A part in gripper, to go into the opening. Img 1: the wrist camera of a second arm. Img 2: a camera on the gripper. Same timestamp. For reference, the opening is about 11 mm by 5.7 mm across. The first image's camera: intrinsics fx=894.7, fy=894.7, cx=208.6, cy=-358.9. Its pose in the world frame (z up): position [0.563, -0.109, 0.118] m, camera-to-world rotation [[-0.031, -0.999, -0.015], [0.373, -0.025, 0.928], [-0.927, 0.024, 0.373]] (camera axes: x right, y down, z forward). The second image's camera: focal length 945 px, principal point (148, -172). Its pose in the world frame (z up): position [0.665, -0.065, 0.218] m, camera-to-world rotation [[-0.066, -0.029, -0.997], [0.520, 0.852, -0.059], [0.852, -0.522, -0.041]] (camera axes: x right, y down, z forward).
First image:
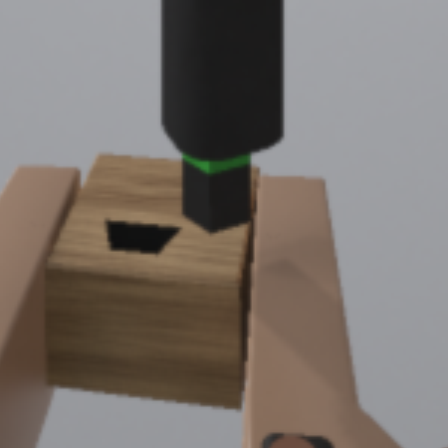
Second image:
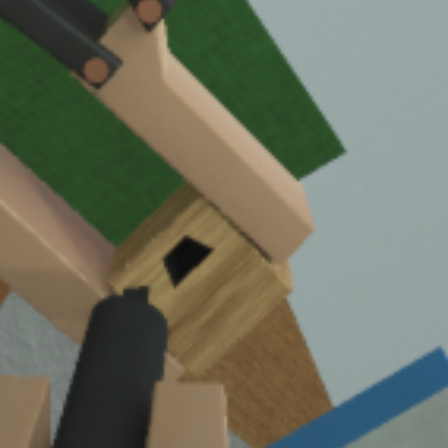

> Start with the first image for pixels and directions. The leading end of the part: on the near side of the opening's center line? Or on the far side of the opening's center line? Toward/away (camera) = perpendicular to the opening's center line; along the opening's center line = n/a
Near side

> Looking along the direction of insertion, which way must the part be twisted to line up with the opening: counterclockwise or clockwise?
clockwise

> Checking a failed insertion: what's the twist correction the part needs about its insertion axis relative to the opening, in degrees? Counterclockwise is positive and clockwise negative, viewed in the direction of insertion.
-33°

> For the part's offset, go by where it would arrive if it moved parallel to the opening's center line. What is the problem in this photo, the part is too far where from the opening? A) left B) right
B

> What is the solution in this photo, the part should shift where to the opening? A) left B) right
A
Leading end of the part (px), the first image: (223, 218)
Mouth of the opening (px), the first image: (138, 237)
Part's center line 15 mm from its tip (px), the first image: (222, 104)
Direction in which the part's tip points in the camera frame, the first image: [0.00, 1.00, 0.02]
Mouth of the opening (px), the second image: (184, 258)
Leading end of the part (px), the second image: (133, 305)
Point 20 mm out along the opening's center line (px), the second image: (179, 308)
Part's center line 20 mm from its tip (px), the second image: (120, 365)
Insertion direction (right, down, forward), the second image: [0.08, 0.02, 1.00]
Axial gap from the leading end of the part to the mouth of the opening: 0.47 cm
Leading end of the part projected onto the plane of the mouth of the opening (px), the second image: (135, 294)
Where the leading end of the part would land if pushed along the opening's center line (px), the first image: (223, 253)

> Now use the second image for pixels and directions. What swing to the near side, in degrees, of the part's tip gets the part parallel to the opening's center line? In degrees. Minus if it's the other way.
-1
